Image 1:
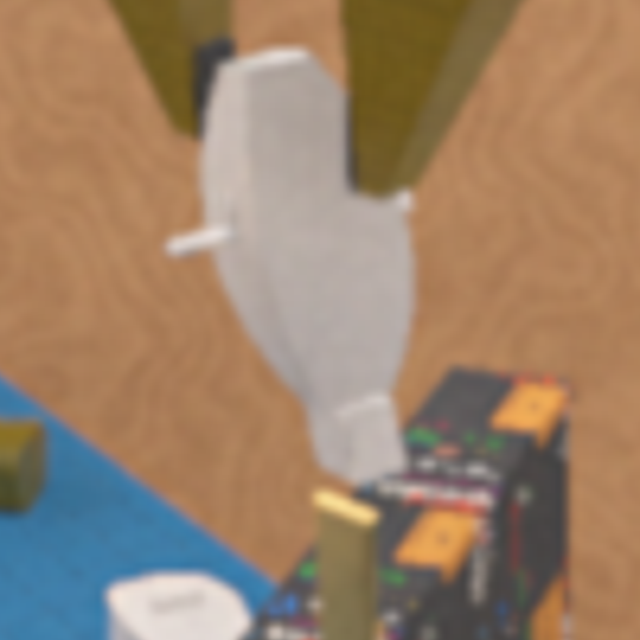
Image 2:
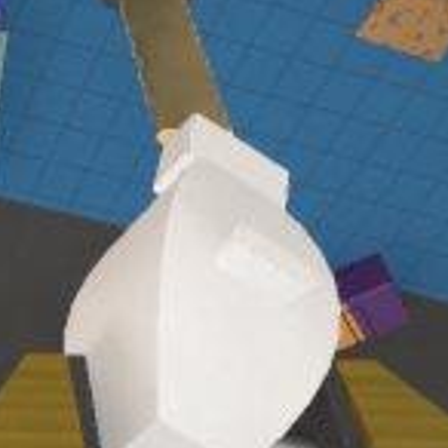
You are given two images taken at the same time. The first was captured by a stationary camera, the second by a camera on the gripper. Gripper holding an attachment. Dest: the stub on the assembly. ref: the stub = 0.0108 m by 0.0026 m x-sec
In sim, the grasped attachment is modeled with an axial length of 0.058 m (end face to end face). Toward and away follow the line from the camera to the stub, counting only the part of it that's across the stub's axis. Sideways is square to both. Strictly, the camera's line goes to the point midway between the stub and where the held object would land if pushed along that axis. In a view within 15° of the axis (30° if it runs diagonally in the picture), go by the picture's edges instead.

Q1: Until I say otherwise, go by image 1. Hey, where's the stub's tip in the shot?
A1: (345, 507)

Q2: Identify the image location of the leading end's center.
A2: (363, 468)

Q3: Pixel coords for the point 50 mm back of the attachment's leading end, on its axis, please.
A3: (279, 115)

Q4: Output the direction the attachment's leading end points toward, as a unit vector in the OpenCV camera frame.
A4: [0.18, 0.94, 0.29]

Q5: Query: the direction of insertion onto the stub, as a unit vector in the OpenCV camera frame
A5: [-0.05, 0.88, 0.47]

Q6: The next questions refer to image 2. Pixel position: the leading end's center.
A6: (225, 159)

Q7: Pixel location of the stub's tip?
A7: (195, 136)

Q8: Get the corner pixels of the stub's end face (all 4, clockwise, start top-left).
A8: (159, 128), (235, 129), (230, 145), (156, 143)

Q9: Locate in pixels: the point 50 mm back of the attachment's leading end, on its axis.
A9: (182, 414)

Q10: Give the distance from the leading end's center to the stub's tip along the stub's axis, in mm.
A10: 6.6 mm

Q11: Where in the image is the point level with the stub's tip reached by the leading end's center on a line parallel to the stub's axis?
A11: (215, 131)

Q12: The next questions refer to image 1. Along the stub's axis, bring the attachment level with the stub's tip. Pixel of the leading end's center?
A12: (364, 510)

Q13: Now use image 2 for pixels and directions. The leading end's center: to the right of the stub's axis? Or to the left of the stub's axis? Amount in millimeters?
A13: right, 2.8 mm

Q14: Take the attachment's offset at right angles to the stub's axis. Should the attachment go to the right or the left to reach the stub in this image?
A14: The left

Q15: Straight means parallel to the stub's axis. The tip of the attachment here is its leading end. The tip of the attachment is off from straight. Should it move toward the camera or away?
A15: toward

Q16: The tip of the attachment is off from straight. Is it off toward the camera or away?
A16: away

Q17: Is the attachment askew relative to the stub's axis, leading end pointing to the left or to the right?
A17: right

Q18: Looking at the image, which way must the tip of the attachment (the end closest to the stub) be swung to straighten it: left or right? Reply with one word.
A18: left

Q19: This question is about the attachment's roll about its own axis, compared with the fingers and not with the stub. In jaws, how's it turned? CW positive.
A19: +26°

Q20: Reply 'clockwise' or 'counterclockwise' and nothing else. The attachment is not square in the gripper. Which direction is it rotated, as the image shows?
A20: clockwise

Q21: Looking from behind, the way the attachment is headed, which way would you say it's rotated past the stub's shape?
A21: Clockwise.

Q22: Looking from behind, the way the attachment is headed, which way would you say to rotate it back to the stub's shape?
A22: Counterclockwise.

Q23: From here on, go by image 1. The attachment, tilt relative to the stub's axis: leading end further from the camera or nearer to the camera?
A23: nearer

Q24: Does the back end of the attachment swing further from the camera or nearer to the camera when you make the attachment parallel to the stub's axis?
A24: nearer

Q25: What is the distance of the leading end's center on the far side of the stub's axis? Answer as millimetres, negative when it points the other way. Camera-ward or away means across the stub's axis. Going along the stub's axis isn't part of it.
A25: -1.2

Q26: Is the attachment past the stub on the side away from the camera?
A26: No
